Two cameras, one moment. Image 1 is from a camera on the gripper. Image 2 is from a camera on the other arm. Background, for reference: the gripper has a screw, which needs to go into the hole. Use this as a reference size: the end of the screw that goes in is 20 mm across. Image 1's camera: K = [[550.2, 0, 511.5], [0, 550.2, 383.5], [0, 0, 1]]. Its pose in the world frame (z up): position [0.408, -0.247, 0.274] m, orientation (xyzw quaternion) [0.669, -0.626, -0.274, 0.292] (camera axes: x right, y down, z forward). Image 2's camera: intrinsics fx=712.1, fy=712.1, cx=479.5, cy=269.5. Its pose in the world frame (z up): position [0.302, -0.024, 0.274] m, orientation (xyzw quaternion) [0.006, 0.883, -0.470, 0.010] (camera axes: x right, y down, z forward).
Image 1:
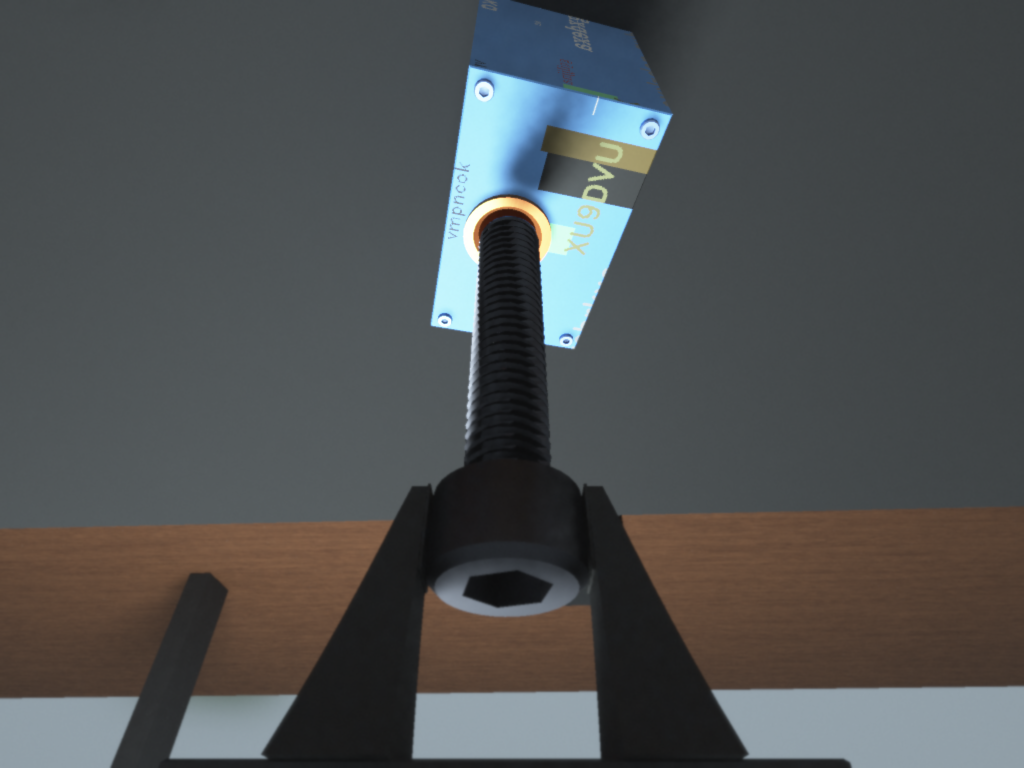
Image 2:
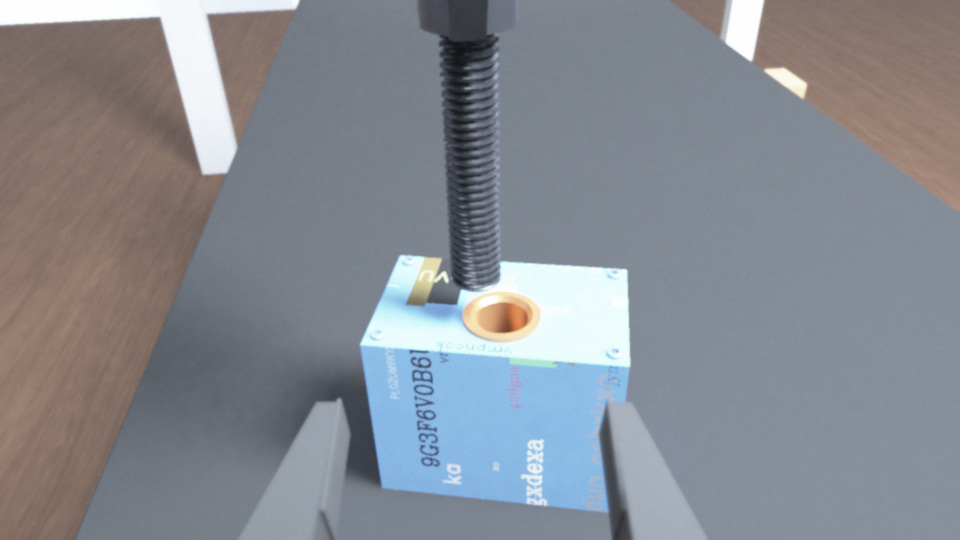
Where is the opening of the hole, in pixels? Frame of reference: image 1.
(507, 238)
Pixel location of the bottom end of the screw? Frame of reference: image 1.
(509, 241)
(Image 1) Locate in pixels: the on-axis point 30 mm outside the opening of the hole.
(507, 288)
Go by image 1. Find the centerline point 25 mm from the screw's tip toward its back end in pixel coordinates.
(508, 287)
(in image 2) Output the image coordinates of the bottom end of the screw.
(476, 278)
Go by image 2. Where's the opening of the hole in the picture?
(501, 313)
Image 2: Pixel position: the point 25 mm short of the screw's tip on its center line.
(474, 223)
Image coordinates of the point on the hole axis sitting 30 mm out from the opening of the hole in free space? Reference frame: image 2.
(501, 251)
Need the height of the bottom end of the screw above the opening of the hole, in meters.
0.0173
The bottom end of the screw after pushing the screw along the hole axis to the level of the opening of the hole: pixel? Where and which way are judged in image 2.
(477, 314)
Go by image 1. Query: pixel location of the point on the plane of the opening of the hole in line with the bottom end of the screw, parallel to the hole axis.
(509, 213)
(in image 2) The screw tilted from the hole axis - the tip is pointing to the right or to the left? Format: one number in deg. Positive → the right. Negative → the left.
0
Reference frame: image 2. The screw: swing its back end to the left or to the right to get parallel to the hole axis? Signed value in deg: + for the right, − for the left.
0
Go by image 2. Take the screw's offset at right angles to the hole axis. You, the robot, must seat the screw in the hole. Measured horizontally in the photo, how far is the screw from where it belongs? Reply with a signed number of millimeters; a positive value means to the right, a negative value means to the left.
-9.8 mm
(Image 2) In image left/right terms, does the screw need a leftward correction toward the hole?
No
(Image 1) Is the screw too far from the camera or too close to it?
Too close to the camera, by 9.8 mm.
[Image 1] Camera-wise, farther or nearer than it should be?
Nearer
